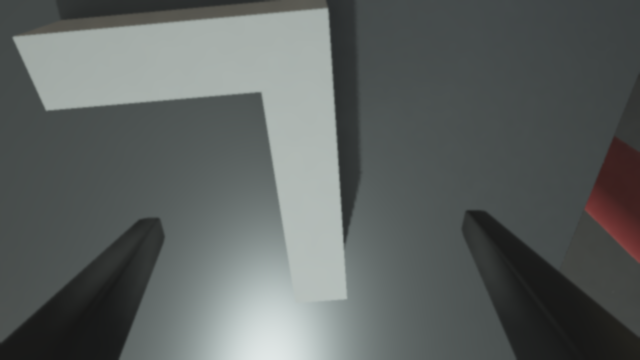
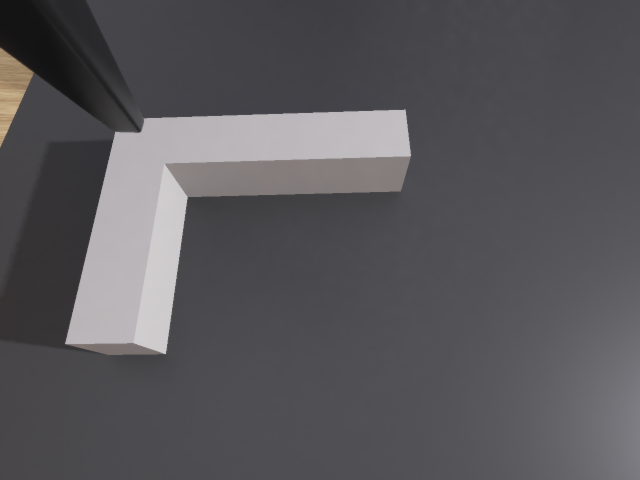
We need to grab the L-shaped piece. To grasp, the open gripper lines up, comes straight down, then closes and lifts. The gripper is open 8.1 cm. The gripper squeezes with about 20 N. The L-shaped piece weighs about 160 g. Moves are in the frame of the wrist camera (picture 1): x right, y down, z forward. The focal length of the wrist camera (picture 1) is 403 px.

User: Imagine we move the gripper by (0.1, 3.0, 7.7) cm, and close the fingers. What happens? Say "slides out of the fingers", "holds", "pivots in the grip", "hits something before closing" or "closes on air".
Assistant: closes on air

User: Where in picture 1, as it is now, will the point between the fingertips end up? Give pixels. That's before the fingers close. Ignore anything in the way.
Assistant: (318, 271)

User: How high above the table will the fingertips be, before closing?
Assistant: 3.7 cm
